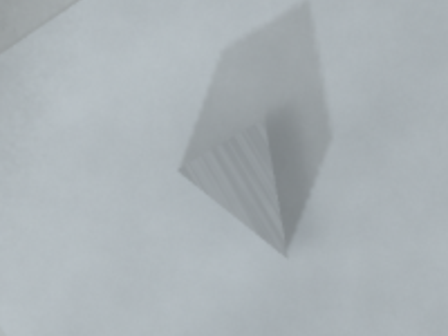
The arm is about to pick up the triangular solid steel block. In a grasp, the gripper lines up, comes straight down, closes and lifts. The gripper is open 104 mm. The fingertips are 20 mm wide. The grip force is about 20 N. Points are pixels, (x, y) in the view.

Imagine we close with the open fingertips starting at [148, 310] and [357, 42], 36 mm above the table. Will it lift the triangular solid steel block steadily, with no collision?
No
